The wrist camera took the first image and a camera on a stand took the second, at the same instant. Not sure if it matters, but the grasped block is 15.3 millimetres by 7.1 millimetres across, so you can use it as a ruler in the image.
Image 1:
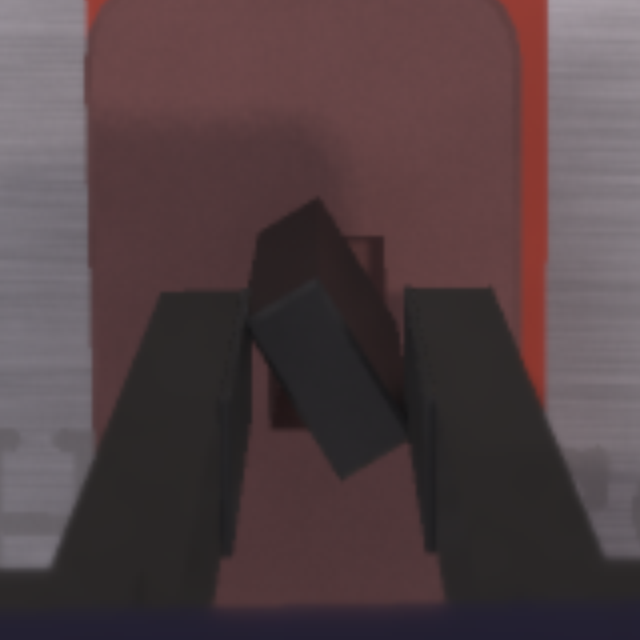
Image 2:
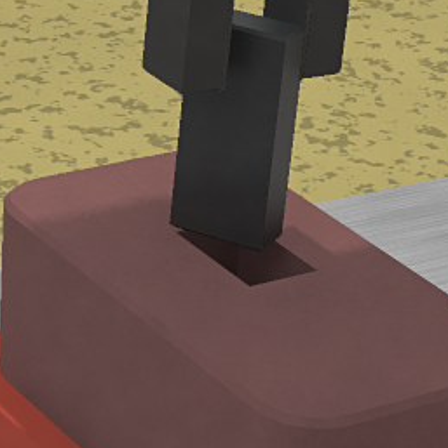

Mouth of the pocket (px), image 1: (326, 333)
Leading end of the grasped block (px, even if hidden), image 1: (328, 277)
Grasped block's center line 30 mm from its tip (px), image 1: (329, 367)
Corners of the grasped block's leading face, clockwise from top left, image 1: (265, 233), (317, 202), (390, 320), (339, 351)
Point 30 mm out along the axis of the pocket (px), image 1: (311, 436)
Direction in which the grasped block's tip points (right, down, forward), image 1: [-0.02, -0.10, 1.00]
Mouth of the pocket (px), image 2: (245, 251)
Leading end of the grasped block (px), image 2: (225, 232)
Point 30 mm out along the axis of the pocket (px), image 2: (259, 62)
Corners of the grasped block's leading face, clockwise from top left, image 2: (173, 226), (192, 213), (276, 238), (259, 251)
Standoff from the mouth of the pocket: 0 mm
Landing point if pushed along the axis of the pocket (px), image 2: (225, 235)
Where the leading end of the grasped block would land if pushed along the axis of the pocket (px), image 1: (328, 276)

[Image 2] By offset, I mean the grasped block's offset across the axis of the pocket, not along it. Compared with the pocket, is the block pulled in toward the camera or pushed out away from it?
Pushed out

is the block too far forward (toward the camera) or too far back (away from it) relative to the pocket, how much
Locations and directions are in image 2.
too far back, 5 mm

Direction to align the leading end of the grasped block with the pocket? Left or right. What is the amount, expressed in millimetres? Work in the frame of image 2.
Right, 3 mm

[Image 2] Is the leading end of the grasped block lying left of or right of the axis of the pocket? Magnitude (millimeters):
Left, 3 mm

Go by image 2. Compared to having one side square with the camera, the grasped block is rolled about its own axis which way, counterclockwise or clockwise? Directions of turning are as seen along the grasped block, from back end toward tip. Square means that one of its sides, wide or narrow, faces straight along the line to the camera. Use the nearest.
Clockwise

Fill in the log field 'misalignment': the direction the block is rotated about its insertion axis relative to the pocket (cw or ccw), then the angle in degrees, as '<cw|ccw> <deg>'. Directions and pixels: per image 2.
ccw 31

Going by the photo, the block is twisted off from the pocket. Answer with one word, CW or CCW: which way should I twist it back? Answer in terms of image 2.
CW

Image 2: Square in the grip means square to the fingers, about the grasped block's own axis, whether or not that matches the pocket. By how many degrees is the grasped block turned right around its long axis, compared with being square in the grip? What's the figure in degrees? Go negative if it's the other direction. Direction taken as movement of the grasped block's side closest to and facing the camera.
31

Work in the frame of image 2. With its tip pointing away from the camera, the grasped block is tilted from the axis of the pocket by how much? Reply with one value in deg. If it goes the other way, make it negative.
-1
